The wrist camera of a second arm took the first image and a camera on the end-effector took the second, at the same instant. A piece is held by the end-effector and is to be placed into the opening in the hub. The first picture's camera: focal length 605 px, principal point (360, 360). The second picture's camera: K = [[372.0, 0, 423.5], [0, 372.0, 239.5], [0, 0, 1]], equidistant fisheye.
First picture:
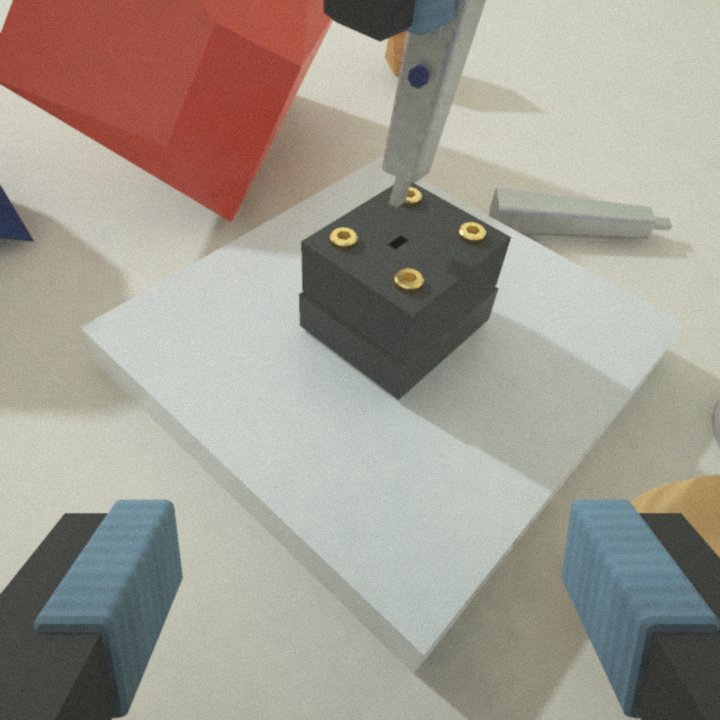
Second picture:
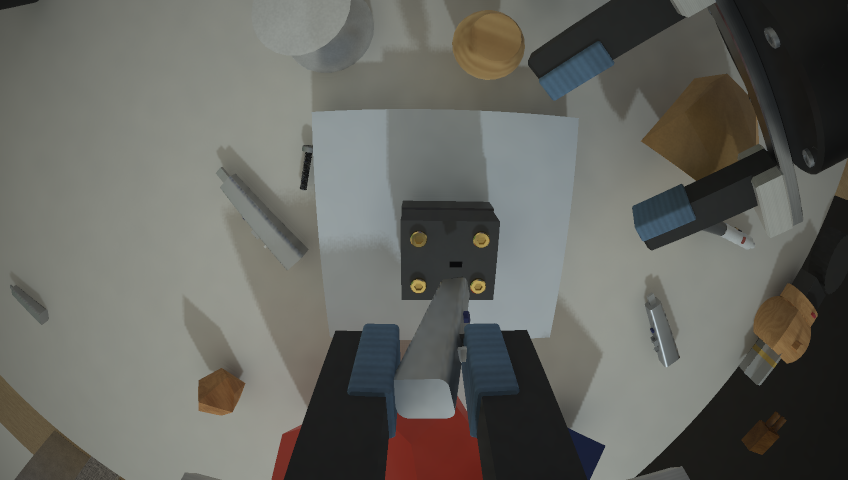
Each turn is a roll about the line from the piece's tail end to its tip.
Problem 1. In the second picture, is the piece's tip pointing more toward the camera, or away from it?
Away
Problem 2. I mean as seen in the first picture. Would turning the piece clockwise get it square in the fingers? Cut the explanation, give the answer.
Yes
